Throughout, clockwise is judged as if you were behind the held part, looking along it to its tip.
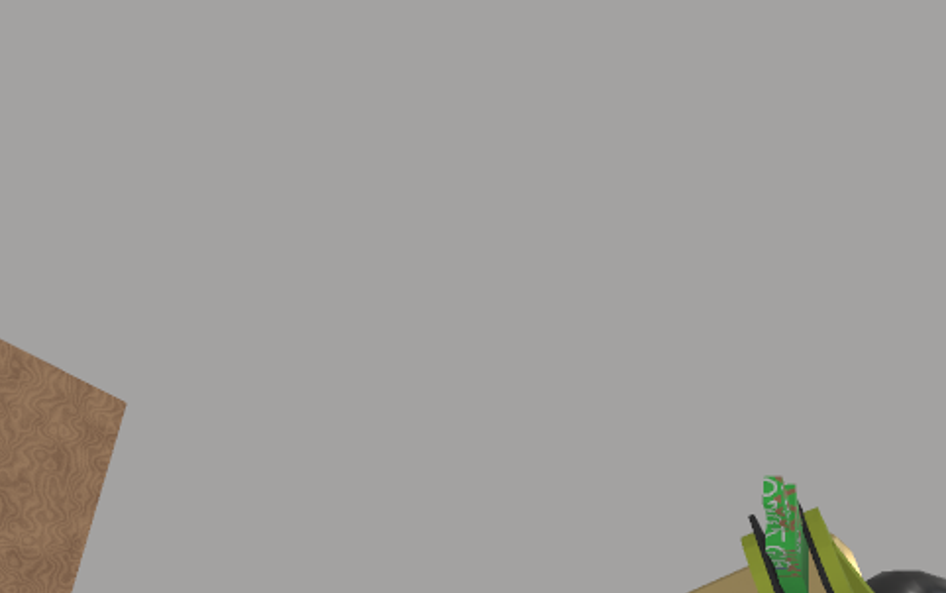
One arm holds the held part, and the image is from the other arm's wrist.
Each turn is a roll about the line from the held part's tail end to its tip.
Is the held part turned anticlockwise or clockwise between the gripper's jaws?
Anticlockwise
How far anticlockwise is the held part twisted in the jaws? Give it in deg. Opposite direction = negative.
19
